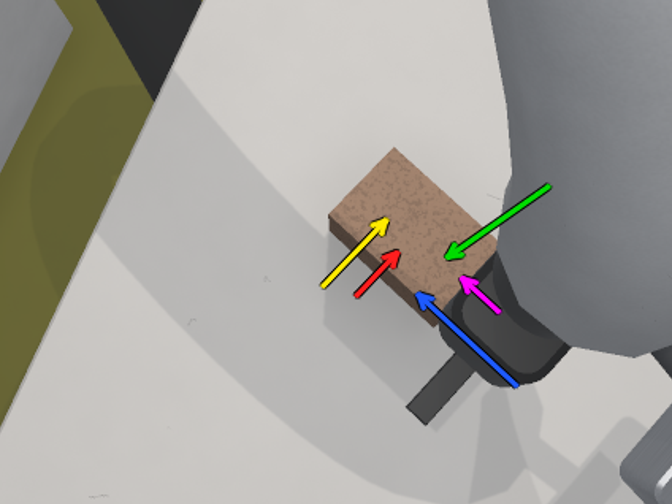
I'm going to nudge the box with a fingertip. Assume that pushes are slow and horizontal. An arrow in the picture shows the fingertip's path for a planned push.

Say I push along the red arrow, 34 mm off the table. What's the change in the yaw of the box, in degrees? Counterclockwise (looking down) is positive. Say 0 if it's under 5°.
0
